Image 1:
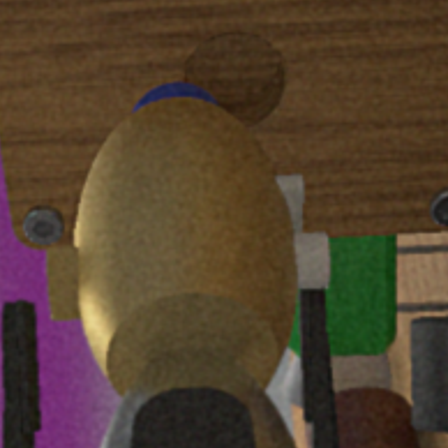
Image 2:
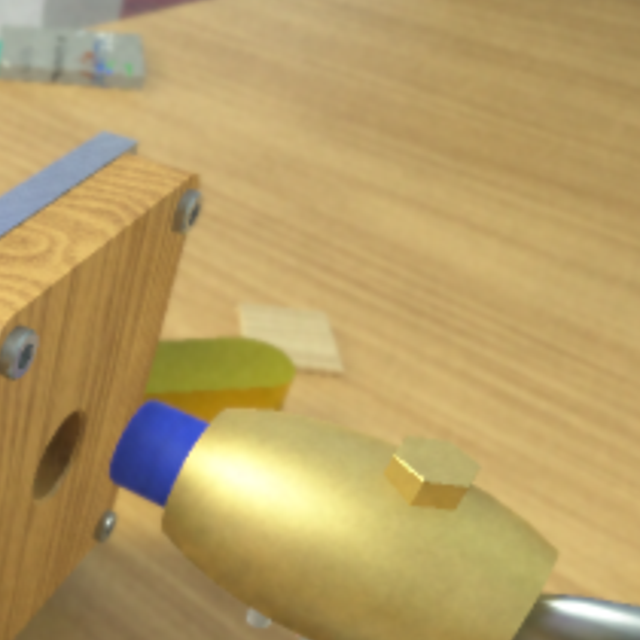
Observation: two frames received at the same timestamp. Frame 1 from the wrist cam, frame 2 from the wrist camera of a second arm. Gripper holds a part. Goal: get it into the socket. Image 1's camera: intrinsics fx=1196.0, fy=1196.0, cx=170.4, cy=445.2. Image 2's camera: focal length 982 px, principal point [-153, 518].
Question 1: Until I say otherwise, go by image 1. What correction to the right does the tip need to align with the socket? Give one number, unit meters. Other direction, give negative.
0.009
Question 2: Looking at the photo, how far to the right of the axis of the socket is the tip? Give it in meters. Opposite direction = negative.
-0.009
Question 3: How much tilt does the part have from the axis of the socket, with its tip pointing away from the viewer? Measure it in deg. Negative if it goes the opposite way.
-2.4
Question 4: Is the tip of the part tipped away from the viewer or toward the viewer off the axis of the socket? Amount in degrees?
toward, 2.4 degrees
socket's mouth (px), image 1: [234, 85]
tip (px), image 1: [176, 123]
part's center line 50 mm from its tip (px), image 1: [190, 344]
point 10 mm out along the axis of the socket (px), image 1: [238, 116]
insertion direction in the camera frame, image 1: [-0.01, -0.68, 0.74]
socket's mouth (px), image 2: [59, 458]
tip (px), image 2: [132, 440]
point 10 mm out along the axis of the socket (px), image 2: [116, 484]
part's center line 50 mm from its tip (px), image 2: [488, 608]
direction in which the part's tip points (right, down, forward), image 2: [-0.76, -0.46, 0.46]
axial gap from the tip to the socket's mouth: 0.011 m
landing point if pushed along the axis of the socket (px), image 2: [68, 413]
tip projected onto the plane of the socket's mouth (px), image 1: [175, 89]
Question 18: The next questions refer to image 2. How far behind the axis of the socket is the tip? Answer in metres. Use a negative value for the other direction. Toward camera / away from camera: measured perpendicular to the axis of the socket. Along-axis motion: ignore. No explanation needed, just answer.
-0.006
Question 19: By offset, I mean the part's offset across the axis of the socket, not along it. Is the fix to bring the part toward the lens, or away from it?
Away from the lens, 6 mm.
